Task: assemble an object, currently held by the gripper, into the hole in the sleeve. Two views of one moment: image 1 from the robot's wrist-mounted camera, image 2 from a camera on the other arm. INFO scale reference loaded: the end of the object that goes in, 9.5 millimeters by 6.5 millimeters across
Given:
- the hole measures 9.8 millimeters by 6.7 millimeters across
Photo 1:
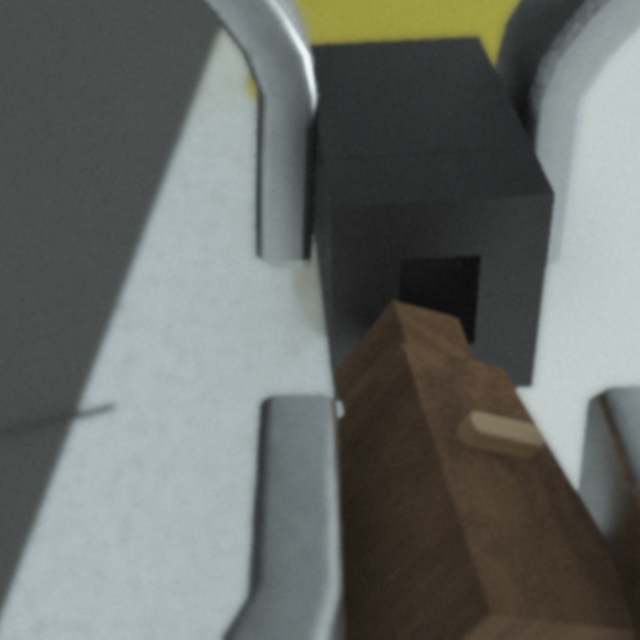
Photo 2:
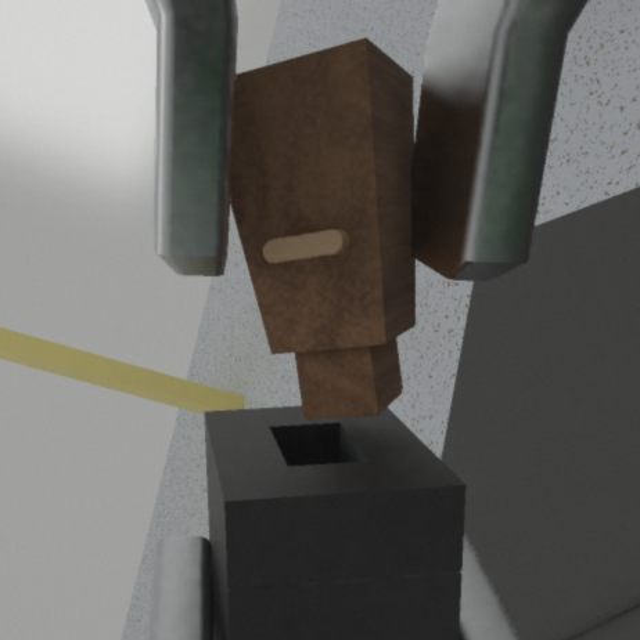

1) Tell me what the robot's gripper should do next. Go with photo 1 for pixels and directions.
Tilt the object's back end 4° left and 9° towards the camera, pivoting on its tip. Roll it 30° counterclockwise, as seen from its back end. Shift the object 4.4 mm right and 1.1 mm towards the camera. Then guide it straight in.

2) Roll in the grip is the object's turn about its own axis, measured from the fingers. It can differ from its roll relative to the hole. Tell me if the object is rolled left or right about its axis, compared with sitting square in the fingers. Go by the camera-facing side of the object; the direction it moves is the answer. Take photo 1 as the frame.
right
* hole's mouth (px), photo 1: (438, 303)
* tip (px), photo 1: (394, 343)
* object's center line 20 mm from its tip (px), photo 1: (461, 566)
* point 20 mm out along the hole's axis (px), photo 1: (488, 491)
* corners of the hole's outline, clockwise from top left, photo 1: (400, 260), (481, 254), (474, 344), (398, 349)
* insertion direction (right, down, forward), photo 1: [-0.08, -0.52, 0.85]
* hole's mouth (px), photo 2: (315, 442)
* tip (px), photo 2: (355, 406)
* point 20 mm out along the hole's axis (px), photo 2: (314, 210)
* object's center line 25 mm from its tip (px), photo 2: (318, 122)
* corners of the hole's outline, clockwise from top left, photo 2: (268, 426), (340, 422), (369, 461), (287, 466)
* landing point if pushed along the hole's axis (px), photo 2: (355, 432)
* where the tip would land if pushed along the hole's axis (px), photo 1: (390, 324)
